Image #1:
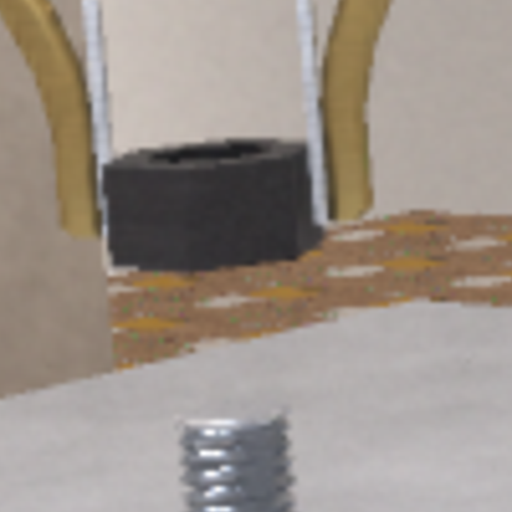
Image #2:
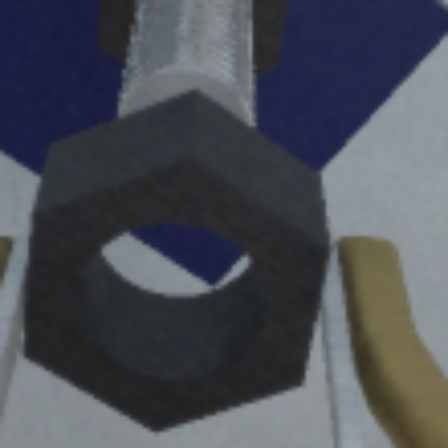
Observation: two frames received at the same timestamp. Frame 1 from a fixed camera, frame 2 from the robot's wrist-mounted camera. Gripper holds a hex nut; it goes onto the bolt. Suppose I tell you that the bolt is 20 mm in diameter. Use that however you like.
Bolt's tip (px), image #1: [231, 409]
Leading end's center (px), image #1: [218, 255]
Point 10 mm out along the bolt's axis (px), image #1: [226, 350]
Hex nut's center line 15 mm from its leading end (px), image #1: [210, 165]
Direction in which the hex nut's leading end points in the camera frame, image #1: [0.08, 0.99, 0.13]
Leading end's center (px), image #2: [178, 225]
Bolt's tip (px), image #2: [185, 130]
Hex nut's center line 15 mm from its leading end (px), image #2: [173, 294]
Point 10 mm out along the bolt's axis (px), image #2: [182, 163]
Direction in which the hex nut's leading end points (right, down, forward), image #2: [0.00, -0.52, 0.85]
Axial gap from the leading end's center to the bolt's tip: 26 mm
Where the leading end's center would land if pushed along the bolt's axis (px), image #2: [185, 130]
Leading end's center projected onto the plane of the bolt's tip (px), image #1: [231, 409]

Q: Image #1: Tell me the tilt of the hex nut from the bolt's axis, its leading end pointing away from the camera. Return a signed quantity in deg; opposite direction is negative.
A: 0

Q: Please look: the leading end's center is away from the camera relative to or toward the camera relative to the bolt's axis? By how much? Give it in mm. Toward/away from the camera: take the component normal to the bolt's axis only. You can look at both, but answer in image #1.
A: 0 mm

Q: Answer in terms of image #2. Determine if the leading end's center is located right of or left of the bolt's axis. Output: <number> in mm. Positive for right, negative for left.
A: 0
